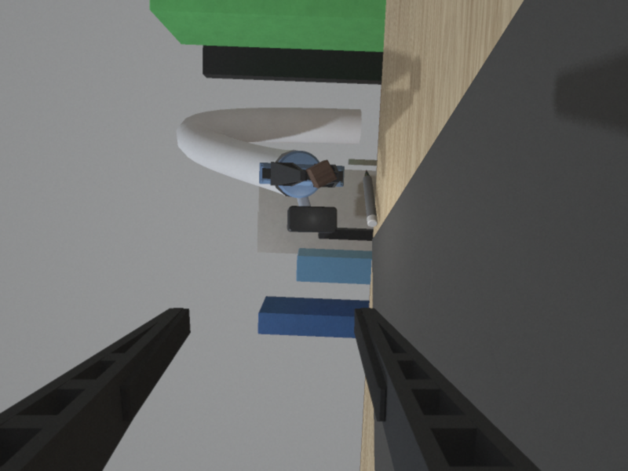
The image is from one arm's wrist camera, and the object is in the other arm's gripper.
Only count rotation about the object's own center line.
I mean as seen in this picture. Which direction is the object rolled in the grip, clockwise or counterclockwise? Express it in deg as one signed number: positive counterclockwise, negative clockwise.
29.6
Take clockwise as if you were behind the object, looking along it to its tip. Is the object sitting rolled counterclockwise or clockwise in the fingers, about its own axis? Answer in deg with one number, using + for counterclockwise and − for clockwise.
-29.6
